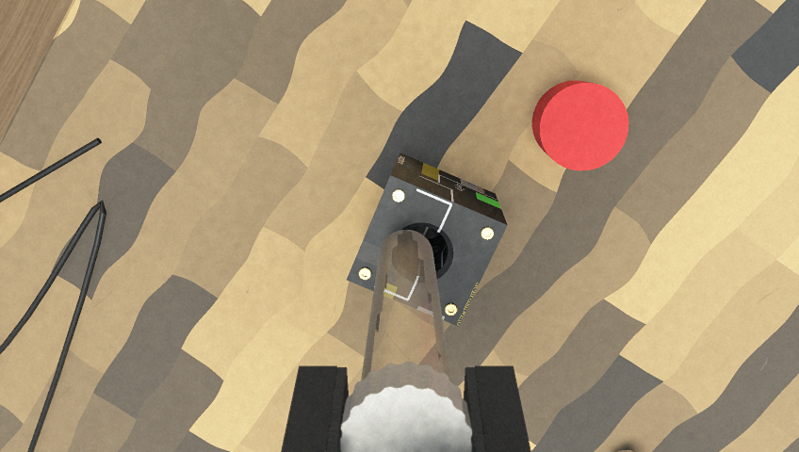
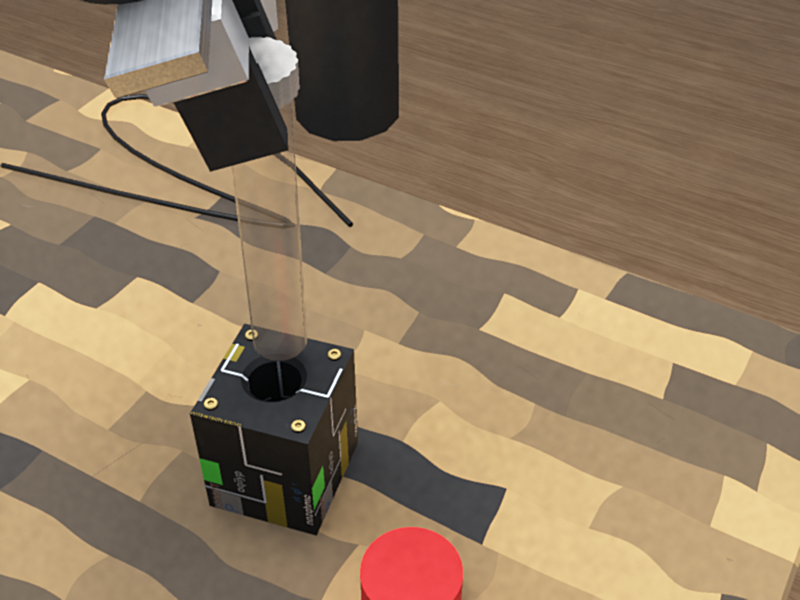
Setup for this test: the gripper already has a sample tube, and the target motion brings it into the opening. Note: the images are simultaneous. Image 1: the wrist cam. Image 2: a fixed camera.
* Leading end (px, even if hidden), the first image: (406, 254)
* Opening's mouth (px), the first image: (421, 253)
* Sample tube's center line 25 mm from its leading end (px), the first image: (406, 278)
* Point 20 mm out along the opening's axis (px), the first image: (419, 271)
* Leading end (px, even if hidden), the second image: (280, 341)
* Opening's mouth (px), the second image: (274, 377)
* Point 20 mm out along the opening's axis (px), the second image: (269, 337)
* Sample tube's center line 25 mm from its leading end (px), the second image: (275, 292)
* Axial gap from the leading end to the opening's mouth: 12 mm
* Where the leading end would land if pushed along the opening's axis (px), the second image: (283, 366)
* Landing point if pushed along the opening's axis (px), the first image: (407, 244)
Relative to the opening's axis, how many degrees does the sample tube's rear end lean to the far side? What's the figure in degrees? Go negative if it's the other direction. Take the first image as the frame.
-1
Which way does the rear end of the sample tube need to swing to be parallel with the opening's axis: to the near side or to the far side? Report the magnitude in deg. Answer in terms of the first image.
1 deg to the far side
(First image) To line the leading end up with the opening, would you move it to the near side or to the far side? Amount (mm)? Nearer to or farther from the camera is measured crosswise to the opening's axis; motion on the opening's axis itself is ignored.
3 mm to the far side
